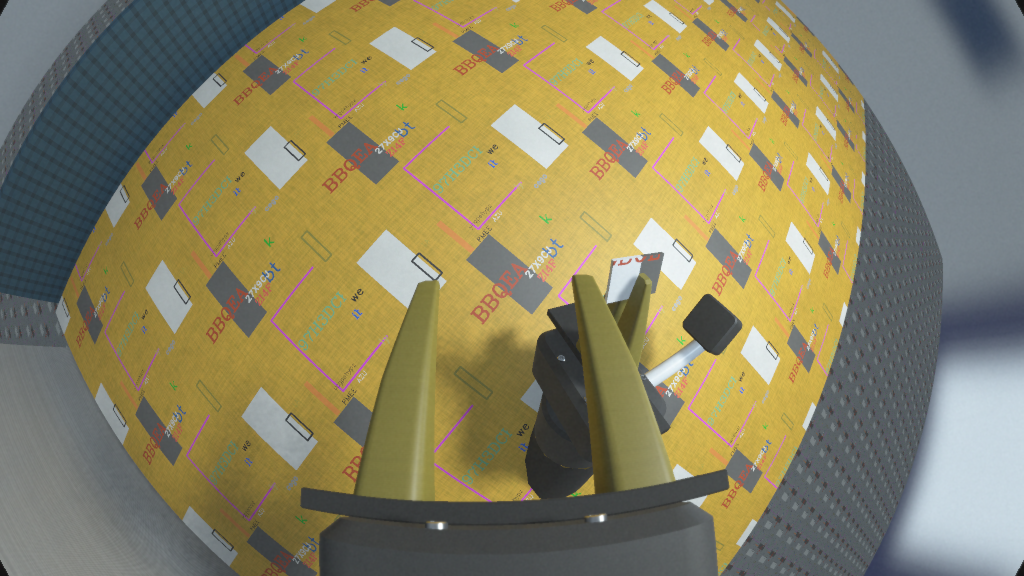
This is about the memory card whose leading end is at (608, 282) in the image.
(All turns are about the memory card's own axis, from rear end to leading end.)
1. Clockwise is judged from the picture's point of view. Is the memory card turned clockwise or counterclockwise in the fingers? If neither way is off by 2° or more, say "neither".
Counterclockwise

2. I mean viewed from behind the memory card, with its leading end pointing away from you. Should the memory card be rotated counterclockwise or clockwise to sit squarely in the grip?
Counterclockwise
